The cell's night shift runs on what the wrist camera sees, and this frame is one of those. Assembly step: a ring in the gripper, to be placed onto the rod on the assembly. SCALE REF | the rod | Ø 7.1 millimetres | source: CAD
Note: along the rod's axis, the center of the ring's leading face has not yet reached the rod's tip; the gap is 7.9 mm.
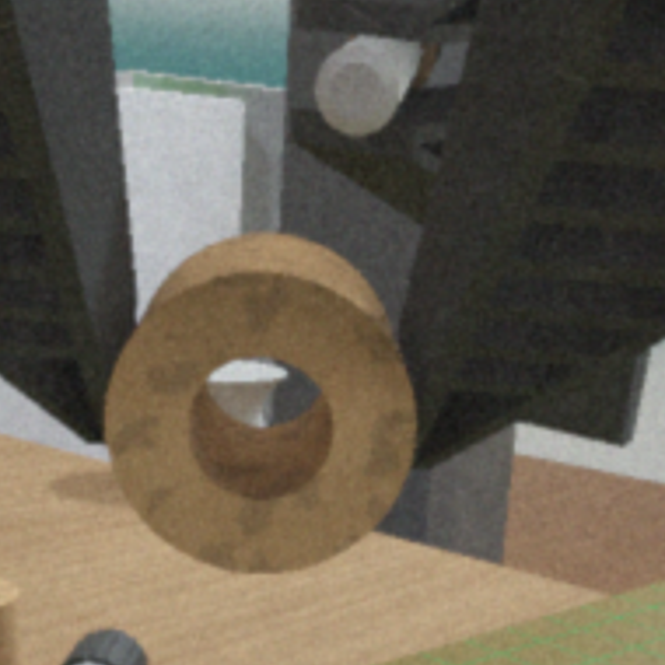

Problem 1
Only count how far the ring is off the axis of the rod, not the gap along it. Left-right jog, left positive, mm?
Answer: -6.8 mm

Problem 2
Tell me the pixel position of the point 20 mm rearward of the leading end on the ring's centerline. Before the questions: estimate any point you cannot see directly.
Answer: (260, 429)

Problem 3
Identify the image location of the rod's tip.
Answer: (356, 91)

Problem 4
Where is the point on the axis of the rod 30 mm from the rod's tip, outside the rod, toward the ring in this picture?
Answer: (318, 134)

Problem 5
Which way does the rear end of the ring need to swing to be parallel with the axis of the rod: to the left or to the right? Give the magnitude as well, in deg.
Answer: Left, 7°

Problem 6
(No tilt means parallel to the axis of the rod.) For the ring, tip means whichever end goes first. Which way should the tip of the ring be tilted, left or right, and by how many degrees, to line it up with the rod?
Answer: Right, 7 degrees

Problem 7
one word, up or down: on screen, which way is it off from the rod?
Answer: down

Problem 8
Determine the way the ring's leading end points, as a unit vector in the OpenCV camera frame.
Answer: [-0.01, -0.40, 0.92]

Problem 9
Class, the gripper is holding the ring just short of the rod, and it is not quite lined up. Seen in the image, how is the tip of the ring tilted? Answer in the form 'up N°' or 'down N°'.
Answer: down 3°

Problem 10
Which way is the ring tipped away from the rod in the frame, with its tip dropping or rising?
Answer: dropping

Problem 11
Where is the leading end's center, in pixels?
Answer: (265, 366)
